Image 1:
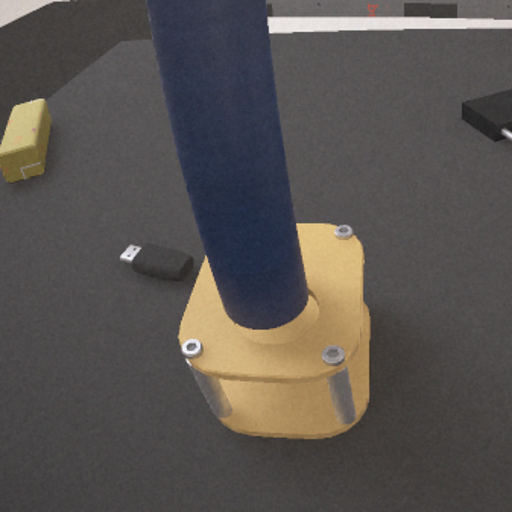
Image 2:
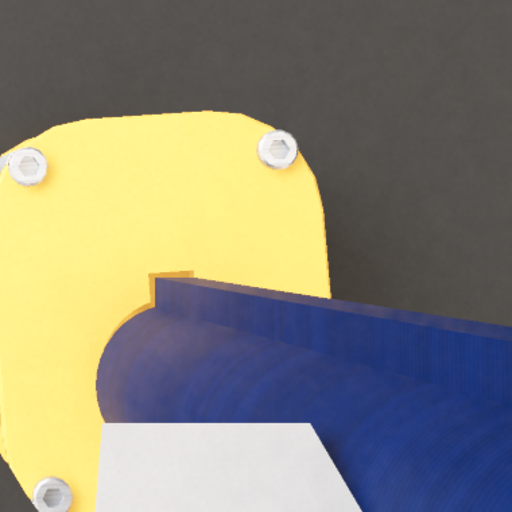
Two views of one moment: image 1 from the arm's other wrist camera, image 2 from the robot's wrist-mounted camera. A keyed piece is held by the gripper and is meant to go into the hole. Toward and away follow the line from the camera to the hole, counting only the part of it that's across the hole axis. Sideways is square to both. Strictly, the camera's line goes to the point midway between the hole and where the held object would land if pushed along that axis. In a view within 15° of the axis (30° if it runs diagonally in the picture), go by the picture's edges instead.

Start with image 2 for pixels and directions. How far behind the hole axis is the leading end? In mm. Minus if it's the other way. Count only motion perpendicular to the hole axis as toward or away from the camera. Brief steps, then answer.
Image 2: leading end at (175, 384), hole at (179, 378)
Image 1: leading end at (266, 300), hole at (275, 310)
Let g be the gap along the axis, d the offset away from image 2's camera, and s the offset downward in image 2
s ≈ 0.9 mm
In image 2 it looks -0.2 mm out along the axis: 0.26 g + 0.96 d - 0.01 s = -0.2
In image 1 it looks 2.8 mm out along the axis: 0.69 g - 0.55 d - 0.47 s = 2.8
Solving: g = 3.7 mm, d = -1.2 mm
=> -1.2
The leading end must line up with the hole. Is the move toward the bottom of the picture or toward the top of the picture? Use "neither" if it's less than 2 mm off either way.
neither
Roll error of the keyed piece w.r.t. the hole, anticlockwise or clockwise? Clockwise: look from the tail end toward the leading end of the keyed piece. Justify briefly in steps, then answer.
Across its leading end, its midline runs from (174, 299) to (176, 470)
Matched to the hole, that would run from (168, 299) to (181, 470)
So it's rolled about 4° clockwise
=> Clockwise
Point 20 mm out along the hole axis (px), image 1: (259, 246)
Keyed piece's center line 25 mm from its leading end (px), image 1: (244, 213)
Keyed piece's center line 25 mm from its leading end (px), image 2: (234, 414)
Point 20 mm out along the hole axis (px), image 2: (224, 400)
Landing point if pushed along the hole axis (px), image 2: (167, 381)
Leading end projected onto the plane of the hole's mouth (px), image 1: (269, 311)
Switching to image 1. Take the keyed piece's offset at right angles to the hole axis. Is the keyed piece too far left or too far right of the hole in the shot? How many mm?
Left, 1.4 mm
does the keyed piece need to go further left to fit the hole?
no
